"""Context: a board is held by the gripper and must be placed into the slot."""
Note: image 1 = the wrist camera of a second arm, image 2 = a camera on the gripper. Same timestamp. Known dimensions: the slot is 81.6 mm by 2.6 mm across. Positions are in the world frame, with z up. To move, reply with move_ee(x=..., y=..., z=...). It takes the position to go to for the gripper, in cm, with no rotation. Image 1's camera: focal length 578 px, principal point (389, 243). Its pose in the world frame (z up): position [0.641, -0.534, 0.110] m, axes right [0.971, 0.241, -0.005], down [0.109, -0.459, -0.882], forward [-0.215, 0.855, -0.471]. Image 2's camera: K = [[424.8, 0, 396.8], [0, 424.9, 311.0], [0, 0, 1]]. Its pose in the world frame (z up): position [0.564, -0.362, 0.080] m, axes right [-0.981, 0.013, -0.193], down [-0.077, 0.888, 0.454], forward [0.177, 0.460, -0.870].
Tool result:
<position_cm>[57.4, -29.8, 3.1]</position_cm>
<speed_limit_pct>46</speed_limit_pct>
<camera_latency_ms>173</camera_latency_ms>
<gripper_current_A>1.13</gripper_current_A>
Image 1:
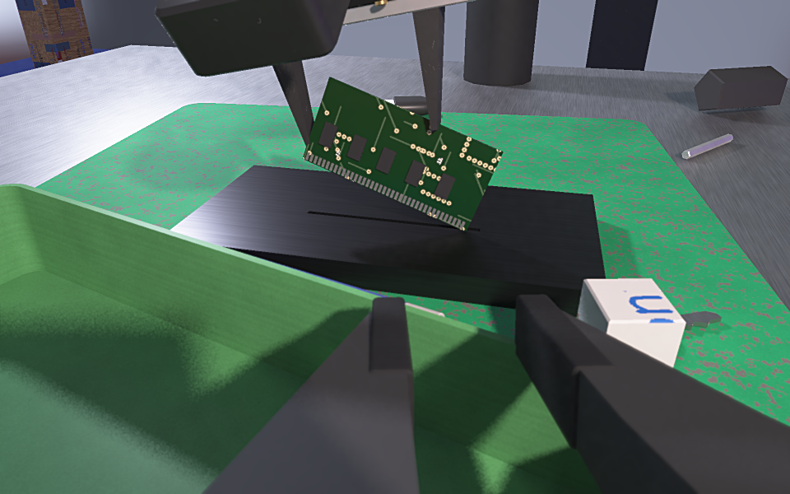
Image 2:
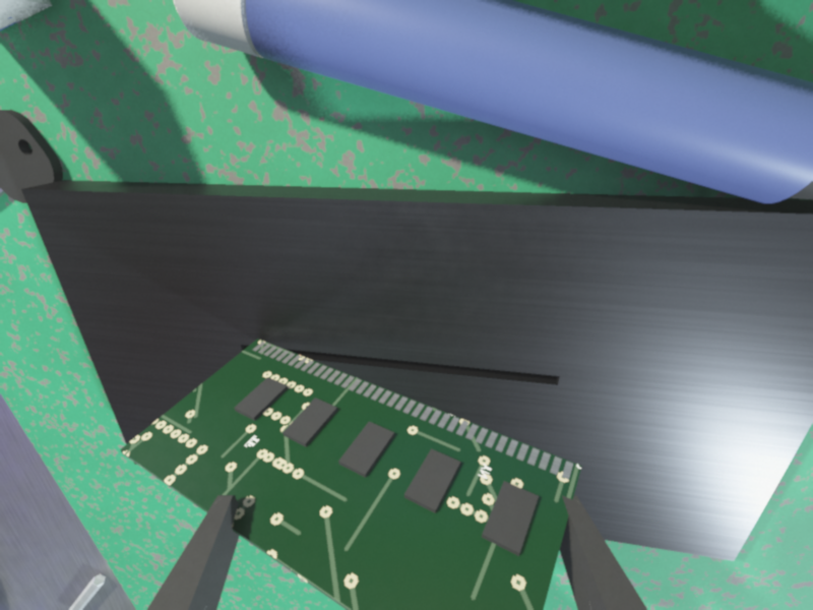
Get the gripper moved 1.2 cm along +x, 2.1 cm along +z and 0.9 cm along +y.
move_ee(x=58.6, y=-28.9, z=5.2)
